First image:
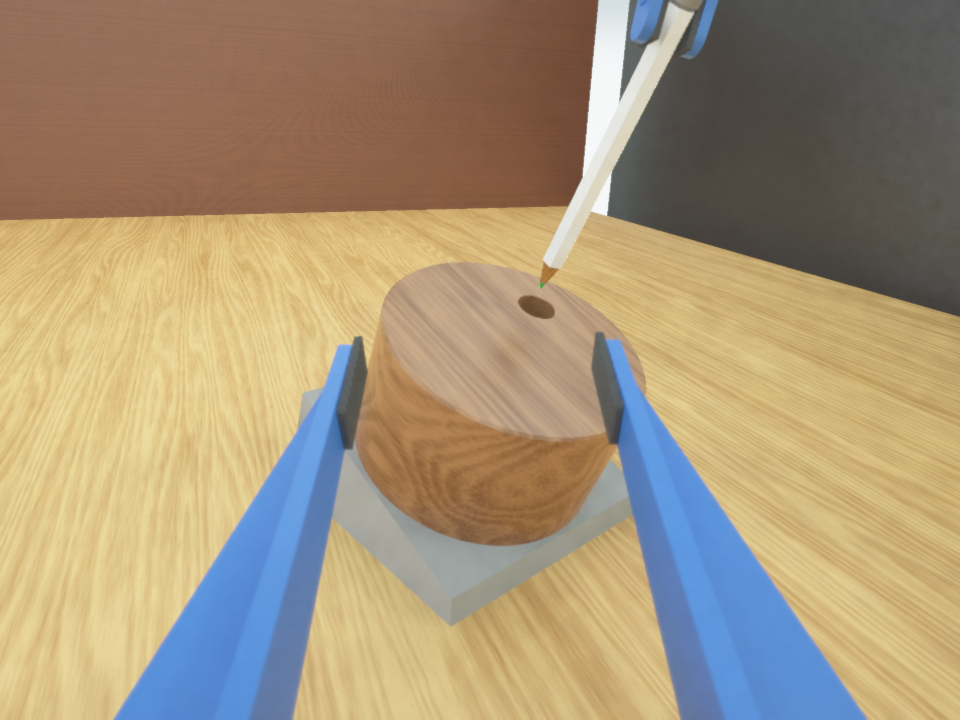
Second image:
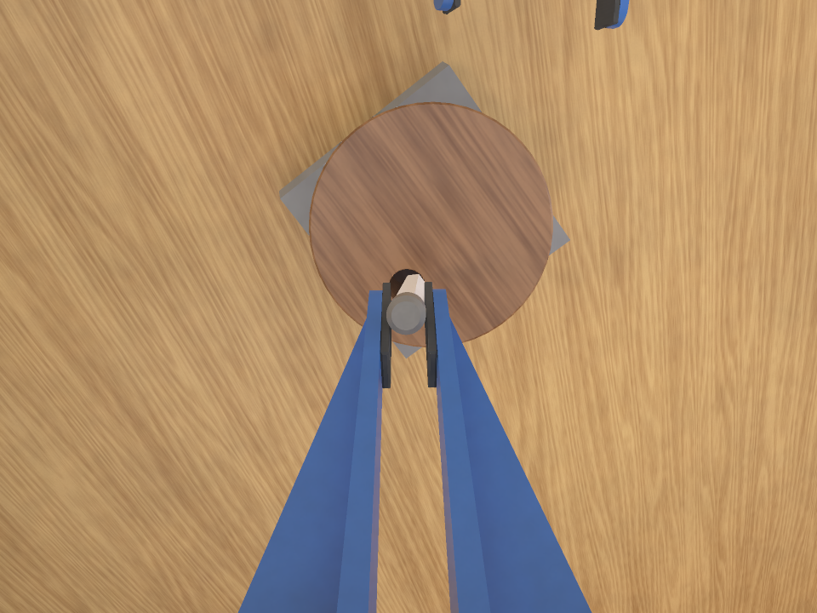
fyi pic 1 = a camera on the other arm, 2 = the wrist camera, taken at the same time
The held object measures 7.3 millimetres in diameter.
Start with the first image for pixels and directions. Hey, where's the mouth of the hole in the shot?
[537, 306]
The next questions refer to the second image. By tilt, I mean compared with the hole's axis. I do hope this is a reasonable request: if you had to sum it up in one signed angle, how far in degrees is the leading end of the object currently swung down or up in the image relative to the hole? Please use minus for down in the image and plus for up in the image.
-7°
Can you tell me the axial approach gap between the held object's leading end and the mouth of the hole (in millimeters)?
9 mm
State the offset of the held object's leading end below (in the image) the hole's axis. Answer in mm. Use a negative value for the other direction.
-4
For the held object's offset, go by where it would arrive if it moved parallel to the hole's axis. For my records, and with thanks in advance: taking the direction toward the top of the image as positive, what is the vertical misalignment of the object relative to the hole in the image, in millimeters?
+4 mm
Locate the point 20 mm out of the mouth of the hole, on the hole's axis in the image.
[407, 298]
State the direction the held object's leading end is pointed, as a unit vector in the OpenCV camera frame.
[0.03, -0.10, 0.99]
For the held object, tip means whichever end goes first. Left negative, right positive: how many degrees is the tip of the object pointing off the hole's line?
2°
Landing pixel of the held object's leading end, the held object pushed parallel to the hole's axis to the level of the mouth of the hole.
[414, 277]
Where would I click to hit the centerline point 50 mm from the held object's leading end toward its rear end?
[411, 293]
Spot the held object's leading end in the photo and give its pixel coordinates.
[414, 282]
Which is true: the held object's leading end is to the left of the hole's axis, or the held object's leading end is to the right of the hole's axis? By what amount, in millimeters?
Right, 3 mm
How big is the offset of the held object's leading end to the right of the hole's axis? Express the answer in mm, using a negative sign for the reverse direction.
3
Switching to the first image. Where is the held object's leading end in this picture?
[540, 288]
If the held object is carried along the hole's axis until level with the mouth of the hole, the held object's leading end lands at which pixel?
[530, 311]
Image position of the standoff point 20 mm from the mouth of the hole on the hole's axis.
[557, 257]
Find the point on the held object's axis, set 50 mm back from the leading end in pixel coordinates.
[607, 153]
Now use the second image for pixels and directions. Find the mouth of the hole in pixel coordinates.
[407, 287]
